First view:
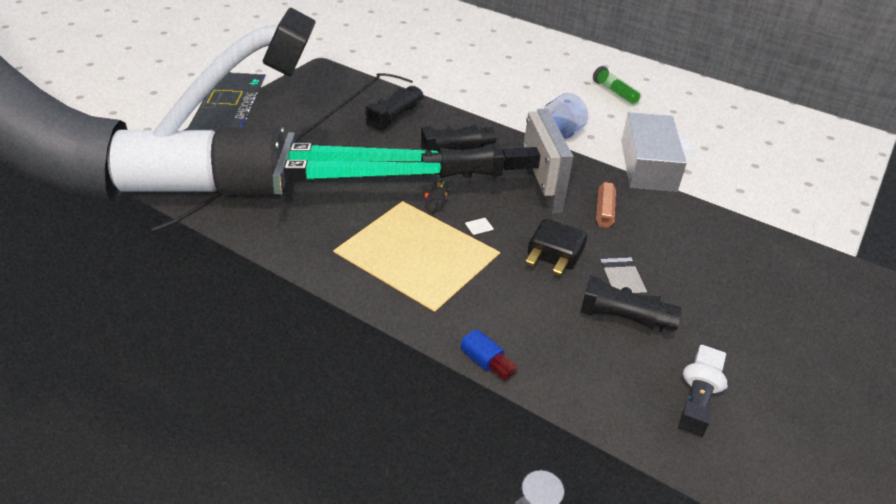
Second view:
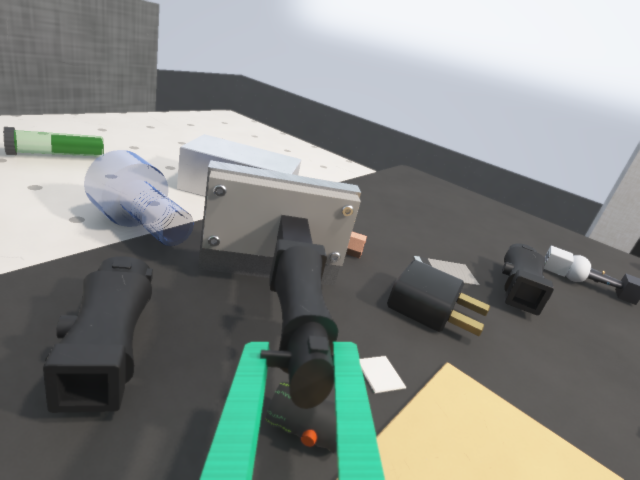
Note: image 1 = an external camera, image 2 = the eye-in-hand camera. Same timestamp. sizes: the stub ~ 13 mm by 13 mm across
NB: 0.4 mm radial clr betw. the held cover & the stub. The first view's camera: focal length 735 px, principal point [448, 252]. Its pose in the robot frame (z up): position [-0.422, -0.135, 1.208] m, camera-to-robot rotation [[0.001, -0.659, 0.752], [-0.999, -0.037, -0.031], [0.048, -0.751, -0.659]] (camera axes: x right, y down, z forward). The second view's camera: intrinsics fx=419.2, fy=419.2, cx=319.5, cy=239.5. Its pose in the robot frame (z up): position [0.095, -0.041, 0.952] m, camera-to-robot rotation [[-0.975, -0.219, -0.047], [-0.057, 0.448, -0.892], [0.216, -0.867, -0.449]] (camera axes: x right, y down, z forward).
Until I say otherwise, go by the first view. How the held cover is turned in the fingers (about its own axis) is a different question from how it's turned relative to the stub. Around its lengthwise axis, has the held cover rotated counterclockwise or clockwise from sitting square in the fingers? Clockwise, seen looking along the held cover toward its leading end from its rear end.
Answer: Clockwise

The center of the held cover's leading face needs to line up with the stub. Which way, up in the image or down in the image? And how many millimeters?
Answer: 0 mm

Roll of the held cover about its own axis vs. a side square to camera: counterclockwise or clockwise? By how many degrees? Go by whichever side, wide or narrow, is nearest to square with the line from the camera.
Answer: Clockwise, 35°

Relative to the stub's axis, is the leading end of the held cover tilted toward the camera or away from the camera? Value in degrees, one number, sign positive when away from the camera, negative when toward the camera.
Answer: 0

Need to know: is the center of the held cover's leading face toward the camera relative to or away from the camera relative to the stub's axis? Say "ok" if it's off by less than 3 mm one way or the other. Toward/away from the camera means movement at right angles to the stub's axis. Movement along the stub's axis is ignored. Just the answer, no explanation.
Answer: ok

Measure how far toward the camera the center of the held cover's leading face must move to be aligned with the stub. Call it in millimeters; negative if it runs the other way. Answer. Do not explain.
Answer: 0

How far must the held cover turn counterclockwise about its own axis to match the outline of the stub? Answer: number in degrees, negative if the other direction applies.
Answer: 0
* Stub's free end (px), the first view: [503, 159]
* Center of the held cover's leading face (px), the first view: [500, 159]
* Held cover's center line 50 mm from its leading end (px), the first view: [442, 163]
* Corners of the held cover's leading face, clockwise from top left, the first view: [499, 142], [504, 156], [502, 176], [496, 162]
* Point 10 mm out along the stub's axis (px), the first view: [492, 160]
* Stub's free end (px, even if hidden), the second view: [296, 259]
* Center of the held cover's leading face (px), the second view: [296, 262]
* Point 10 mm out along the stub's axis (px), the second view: [297, 272]
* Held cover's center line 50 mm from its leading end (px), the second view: [307, 343]
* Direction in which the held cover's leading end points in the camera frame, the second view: [-0.12, -0.48, 0.87]
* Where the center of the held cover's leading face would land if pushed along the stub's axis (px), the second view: [296, 259]
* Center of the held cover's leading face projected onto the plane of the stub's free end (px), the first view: [503, 159]

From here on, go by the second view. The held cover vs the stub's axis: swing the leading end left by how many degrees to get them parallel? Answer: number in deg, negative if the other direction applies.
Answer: 0
